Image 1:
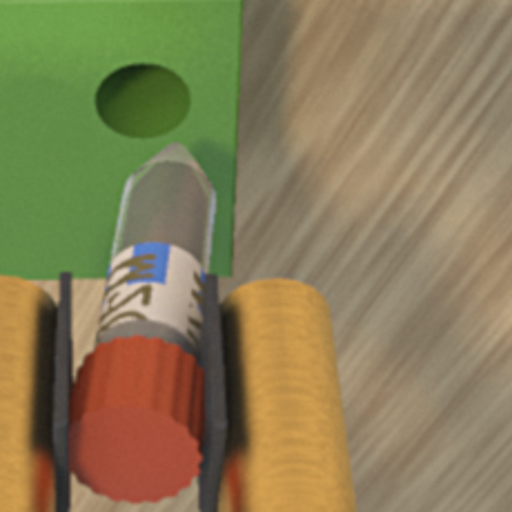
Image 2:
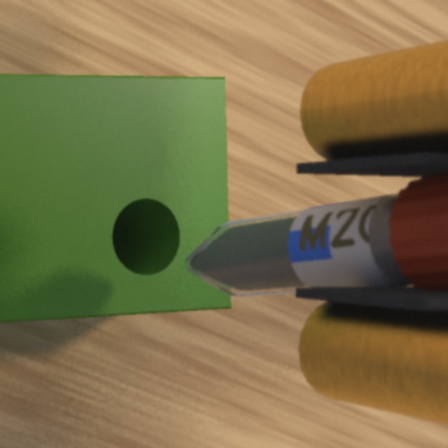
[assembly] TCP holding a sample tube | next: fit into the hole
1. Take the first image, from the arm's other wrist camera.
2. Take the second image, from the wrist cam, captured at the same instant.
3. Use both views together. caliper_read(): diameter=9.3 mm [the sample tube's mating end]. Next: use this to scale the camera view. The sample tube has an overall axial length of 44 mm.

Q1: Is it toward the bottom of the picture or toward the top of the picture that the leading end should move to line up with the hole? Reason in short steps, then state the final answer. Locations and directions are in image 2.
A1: Leading end at [192, 264], hole at [146, 236]
Gap along the axis ≈ 9.6 mm
Pushed straight in, it lands at [152, 261]
Its miss has a component of 24.4 px toward the bottom of the picture
Scale that way ≈ 7.26 px/mm
Offset = 24.4 / 7.26 = 3.4 mm
Answer: up
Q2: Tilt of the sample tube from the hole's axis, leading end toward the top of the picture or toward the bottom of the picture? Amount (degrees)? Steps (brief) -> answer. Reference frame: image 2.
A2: Leading end at [192, 264]
30 mm back along its center line: [382, 241]
If it were straight, that would be at [359, 274]
The difference has a component of 34.3 px toward the top of the picture
At about 9.74 px/mm, that's 34.3 / 9.74 = 3.5 mm
Its back end leans asin(3.5 / 30) = 7° that way, so its leading end points toward the bottom of the picture
Answer: 7 degrees down
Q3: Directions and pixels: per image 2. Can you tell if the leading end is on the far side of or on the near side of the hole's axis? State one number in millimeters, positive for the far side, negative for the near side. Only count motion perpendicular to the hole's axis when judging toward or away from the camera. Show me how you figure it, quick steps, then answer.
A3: Image 2: leading end at [192, 264], hole at [146, 236]
Image 1: leading end at [176, 152], hole at [142, 101]
Let g be the gap along the axis, d the offset away from image 2's camera, and s the offset downward in image 2
s ≈ 3.4 mm
In image 2 it looks 5.8 mm out along the axis: 0.51 g + 0.86 d - 0.02 s = 5.8
In image 1 it looks 5.3 mm out along the axis: 0.63 g - 0.78 d + 0.06 s = 5.3
Solving: g = 9.5 mm, d = 1.2 mm
Answer: 1.2
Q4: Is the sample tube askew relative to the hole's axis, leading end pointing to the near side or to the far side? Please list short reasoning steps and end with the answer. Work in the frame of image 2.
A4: If it were straight, the sample tube would be seen about 33° from end-on
It's seen about 39° from end-on
Its back end leans 39 - 33 = 6° to the far side, so its leading end points to the near side
Answer: near side
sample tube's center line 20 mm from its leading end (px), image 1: [158, 270]
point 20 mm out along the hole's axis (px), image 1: [144, 227]
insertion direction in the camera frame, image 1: [-0.02, -0.71, 0.70]
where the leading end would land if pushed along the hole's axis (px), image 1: [174, 94]
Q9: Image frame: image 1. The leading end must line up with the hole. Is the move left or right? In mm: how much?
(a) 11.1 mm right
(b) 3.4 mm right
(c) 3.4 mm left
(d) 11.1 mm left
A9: c
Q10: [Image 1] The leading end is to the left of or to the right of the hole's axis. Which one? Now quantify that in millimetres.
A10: 3.4 mm right
